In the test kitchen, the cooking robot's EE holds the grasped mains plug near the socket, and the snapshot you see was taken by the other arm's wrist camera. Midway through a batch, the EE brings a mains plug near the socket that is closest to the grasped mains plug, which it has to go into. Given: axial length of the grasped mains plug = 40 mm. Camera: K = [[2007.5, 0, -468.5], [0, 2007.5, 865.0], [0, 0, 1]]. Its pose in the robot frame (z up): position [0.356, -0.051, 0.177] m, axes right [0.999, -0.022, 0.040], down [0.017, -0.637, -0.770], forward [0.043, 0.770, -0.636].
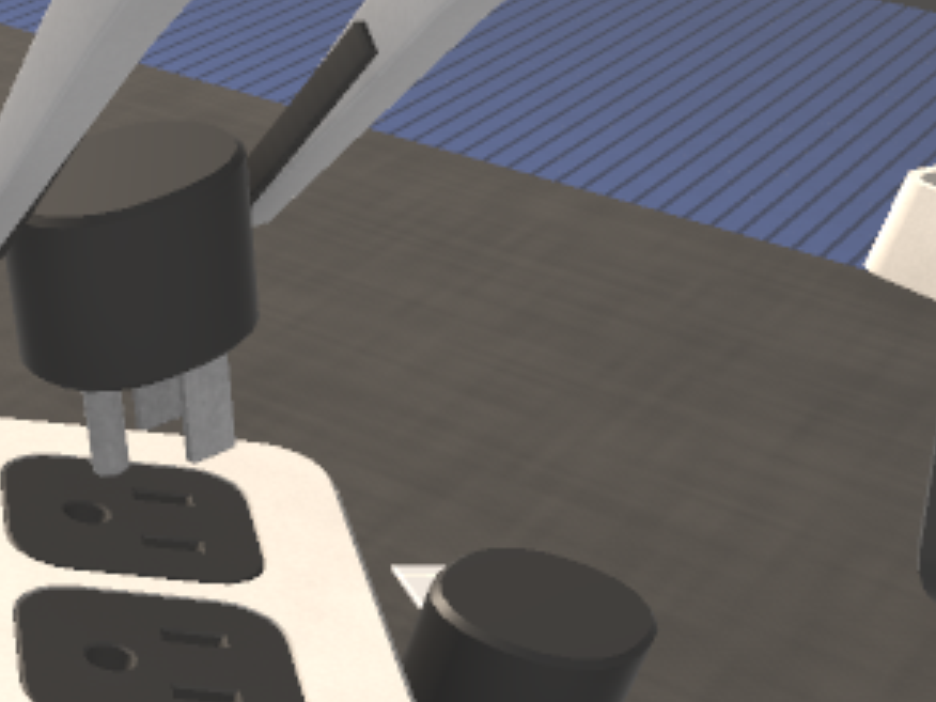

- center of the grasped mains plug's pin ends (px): (151, 453)
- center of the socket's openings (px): (129, 515)
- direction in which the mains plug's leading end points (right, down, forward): [0.28, 0.77, 0.58]
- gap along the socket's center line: 9.1 mm
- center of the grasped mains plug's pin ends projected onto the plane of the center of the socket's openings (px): (135, 513)
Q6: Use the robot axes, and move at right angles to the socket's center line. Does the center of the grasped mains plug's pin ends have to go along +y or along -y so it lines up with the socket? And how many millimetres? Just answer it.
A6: 0.8 mm -y
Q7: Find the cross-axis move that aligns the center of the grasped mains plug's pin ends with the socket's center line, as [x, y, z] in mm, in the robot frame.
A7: [-1.0, -0.8, 0.0]
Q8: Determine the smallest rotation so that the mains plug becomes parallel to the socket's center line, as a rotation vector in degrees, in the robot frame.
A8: [3, 19, 0]
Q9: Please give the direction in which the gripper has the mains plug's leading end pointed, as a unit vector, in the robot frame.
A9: [0.32, -0.05, -0.95]
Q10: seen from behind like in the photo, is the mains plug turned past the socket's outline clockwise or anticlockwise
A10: anticlockwise
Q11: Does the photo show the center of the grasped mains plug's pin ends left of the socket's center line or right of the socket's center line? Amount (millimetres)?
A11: 0.6 mm right
